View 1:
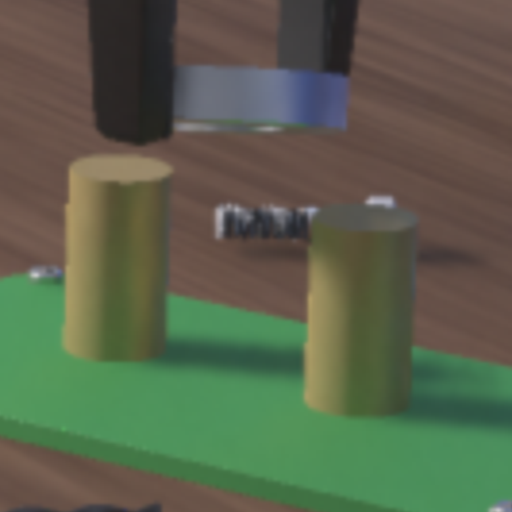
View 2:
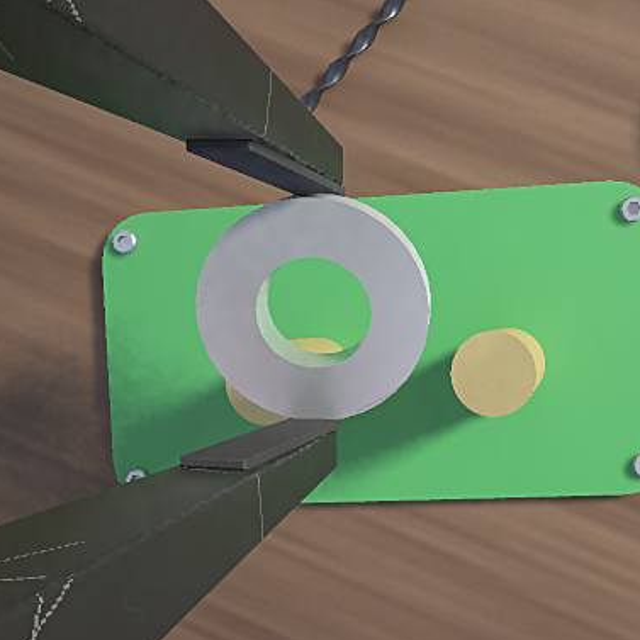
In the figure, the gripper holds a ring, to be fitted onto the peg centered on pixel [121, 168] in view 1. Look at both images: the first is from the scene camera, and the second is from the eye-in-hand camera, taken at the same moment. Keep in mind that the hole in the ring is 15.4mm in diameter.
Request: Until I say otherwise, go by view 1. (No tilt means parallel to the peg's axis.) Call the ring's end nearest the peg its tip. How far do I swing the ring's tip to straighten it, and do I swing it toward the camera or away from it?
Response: 17°, away from the camera
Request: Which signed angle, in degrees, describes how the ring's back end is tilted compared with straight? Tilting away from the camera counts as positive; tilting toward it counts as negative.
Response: +17°
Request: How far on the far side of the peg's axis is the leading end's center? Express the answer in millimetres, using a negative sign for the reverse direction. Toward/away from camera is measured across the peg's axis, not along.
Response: -22
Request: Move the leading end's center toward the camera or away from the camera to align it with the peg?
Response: away
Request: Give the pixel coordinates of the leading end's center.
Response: [222, 127]
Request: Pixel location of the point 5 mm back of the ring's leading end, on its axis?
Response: [223, 87]
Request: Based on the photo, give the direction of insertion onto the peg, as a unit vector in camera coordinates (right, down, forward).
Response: [-0.04, 0.99, 0.15]
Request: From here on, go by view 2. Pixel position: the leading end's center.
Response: [322, 302]
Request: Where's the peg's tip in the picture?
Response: [493, 373]
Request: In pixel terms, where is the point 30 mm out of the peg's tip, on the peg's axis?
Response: [461, 393]
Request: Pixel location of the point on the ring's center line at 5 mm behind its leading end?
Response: [316, 310]
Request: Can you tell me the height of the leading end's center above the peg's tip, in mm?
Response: 12 mm
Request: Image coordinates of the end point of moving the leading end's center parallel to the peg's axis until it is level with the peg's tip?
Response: [347, 303]
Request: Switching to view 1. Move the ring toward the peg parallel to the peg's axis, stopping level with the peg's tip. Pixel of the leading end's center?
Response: [218, 218]
